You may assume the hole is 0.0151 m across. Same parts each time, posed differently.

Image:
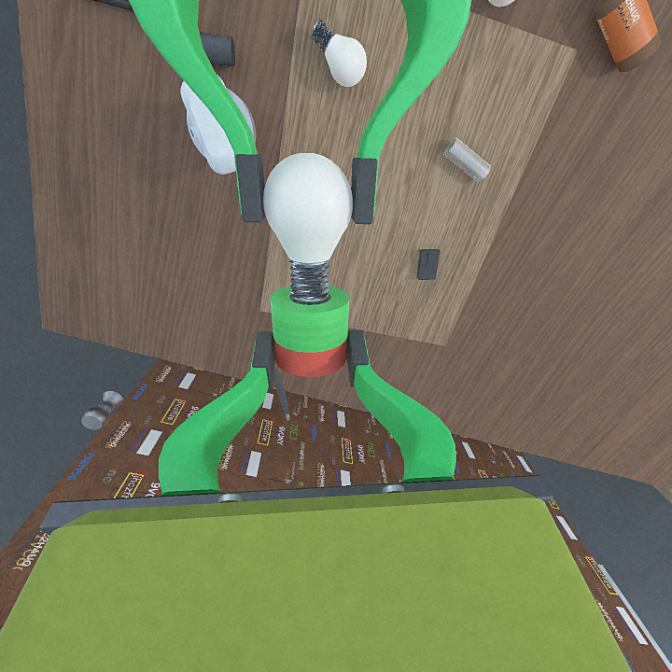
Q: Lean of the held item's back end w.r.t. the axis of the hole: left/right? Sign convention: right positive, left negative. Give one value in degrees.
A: 0

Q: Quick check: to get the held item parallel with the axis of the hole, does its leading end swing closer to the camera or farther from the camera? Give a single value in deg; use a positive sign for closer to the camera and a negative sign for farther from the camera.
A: 0

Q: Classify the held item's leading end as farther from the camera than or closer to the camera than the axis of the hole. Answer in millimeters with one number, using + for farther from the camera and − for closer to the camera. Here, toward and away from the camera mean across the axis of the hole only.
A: 0.0

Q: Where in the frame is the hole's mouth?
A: [310, 296]

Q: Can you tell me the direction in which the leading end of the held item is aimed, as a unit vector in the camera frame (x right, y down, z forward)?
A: [-0.03, 0.87, 0.50]

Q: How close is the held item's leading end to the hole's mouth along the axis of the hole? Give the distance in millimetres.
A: 0.4 mm

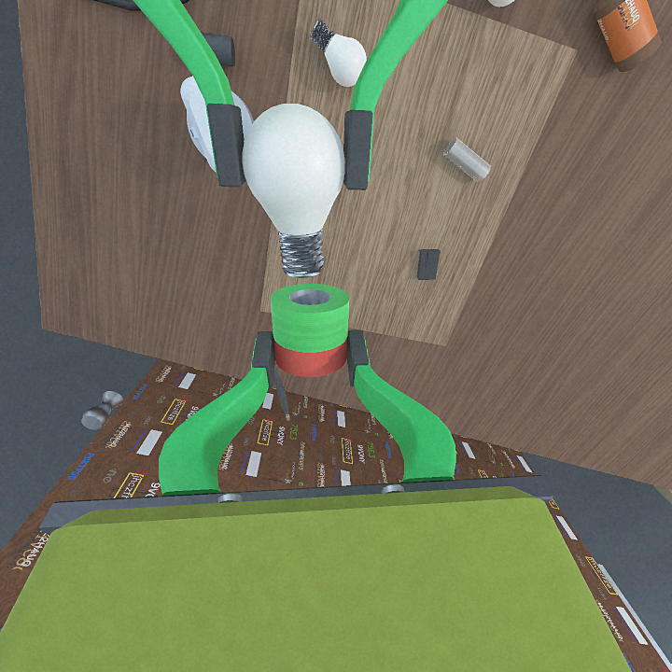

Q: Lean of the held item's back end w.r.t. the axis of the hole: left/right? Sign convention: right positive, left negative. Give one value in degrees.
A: -3

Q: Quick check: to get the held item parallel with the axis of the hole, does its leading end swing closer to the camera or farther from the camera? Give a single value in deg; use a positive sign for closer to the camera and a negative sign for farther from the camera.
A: 7

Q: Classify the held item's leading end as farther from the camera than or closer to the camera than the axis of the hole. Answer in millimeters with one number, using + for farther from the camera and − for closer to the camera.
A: -4.0

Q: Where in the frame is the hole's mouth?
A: [310, 296]

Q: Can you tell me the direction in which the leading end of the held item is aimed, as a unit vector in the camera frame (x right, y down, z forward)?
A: [0.01, 0.79, 0.61]

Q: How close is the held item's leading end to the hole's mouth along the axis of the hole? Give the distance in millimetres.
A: 11.4 mm

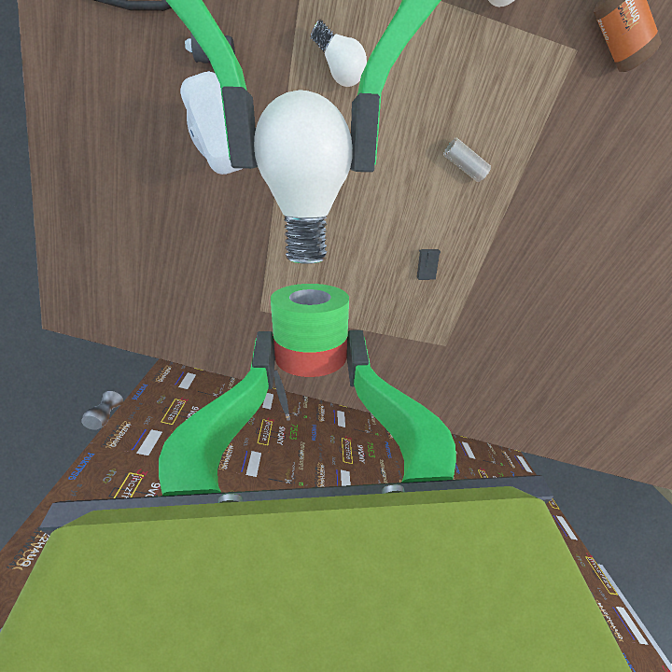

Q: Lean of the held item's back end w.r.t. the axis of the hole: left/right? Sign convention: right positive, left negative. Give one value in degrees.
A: 0

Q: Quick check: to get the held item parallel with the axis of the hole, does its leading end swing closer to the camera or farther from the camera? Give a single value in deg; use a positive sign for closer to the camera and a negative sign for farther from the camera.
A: 0

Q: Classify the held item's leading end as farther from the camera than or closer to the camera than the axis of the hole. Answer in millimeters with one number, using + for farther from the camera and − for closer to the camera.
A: -2.0

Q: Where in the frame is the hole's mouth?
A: [310, 296]

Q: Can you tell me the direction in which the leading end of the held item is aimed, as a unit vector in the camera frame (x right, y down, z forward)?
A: [-0.03, 0.87, 0.50]

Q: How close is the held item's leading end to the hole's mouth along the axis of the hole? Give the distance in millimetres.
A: 14.6 mm

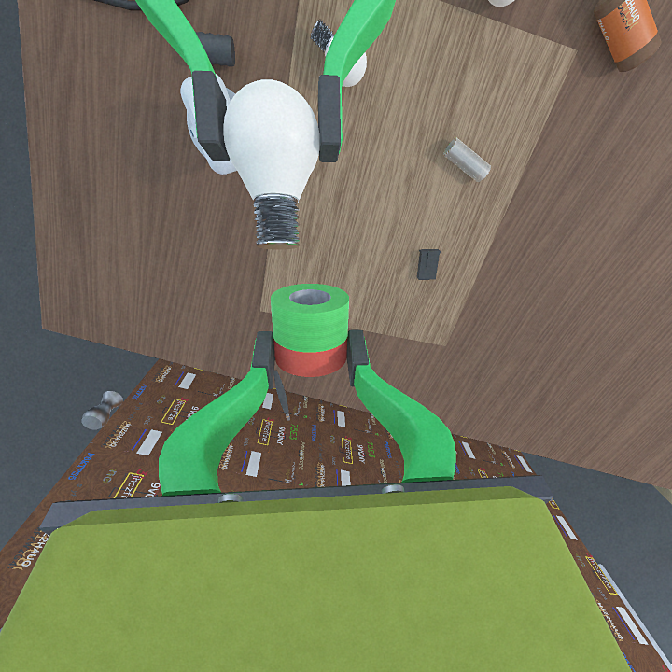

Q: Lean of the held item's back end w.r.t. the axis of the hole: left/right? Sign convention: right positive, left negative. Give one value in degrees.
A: 0

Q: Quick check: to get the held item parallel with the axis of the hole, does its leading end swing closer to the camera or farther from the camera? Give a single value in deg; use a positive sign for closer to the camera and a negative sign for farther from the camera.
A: -21

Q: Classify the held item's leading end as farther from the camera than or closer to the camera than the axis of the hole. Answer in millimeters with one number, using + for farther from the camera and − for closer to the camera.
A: -6.4

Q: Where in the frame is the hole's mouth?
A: [310, 296]

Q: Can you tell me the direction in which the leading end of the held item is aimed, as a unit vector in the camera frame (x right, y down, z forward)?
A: [0.02, 0.99, 0.16]

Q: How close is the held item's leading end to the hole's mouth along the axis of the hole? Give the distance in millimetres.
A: 19.4 mm
